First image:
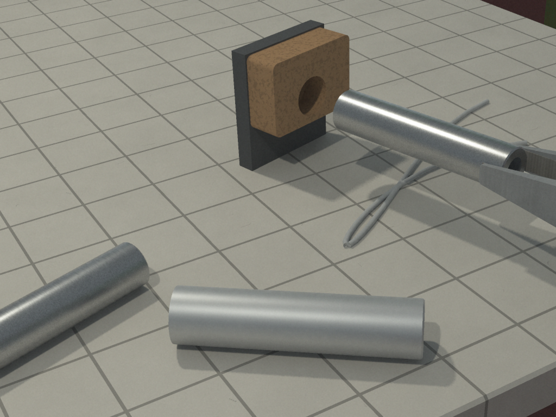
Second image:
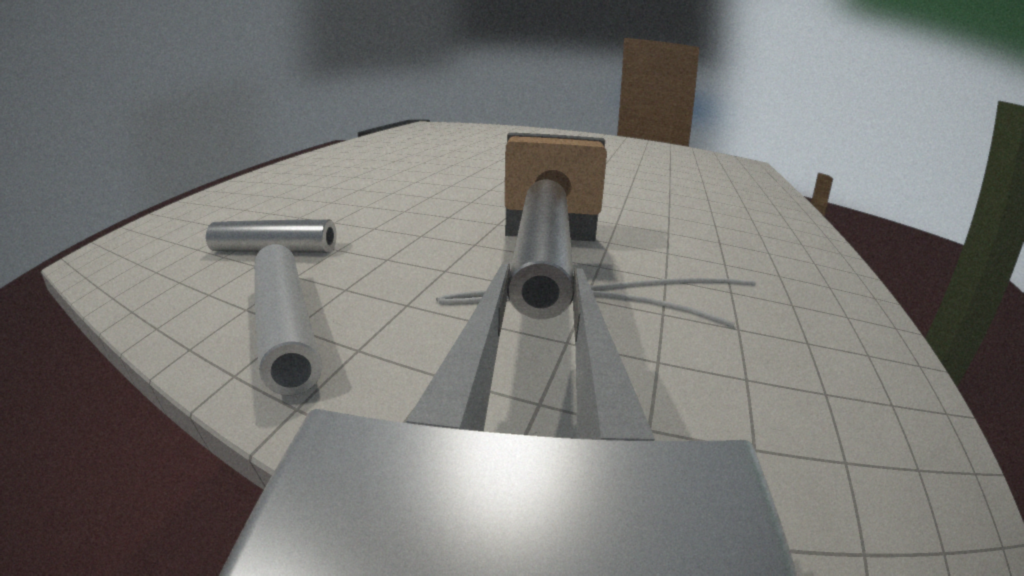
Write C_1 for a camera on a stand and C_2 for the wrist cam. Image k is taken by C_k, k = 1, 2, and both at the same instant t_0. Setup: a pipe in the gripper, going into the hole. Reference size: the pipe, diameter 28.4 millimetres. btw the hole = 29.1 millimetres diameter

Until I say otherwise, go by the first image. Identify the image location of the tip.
[346, 109]

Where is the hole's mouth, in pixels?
[312, 96]

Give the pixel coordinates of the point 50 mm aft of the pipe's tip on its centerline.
[404, 130]

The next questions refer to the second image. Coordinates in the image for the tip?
[546, 199]

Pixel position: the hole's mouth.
[552, 187]

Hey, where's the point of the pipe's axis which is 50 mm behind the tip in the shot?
[544, 223]

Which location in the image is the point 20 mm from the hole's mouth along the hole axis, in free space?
[552, 195]

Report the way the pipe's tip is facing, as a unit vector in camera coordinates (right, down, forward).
[0.09, -0.48, 0.87]

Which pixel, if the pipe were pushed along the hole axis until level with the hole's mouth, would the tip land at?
[546, 185]

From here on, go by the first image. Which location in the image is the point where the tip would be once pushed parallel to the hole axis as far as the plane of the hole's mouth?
[307, 96]

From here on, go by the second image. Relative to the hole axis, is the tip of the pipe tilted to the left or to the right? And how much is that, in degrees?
0°

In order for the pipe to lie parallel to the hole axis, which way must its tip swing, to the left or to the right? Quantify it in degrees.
0°

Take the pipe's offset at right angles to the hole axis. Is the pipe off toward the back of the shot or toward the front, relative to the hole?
Toward the front

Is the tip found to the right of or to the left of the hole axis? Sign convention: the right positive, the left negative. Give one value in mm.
-4.6

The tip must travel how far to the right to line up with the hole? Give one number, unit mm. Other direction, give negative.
4.6
